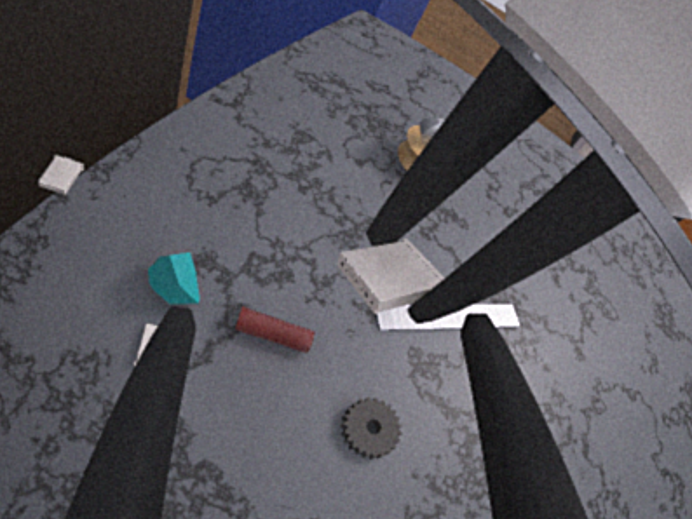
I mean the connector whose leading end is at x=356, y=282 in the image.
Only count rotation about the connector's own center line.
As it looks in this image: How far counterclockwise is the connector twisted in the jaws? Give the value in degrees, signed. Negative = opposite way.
18
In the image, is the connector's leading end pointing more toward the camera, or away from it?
toward
